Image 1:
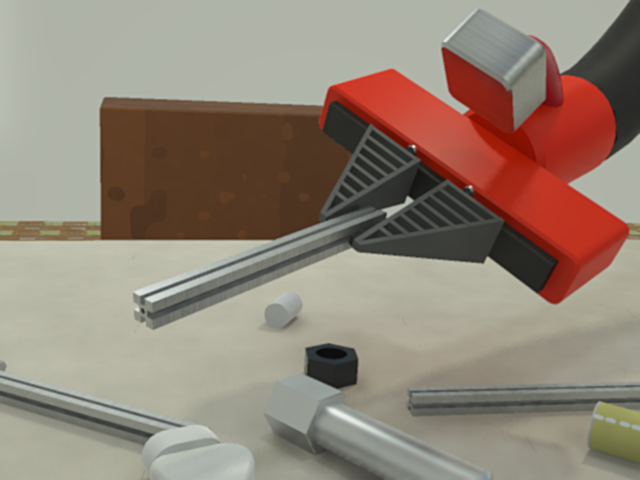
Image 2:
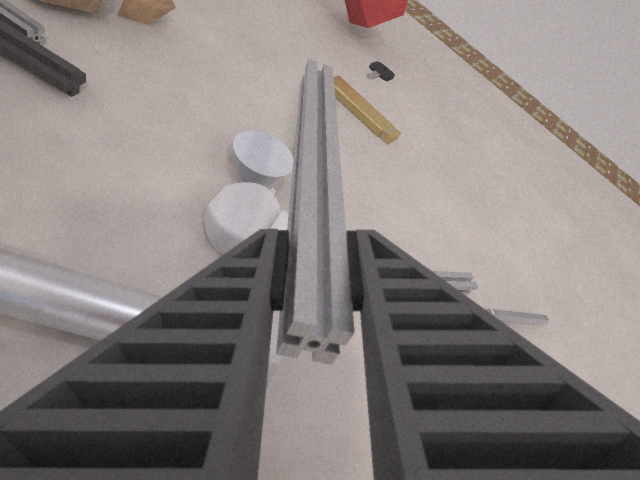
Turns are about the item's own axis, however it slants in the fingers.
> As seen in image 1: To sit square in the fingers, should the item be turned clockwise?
yes
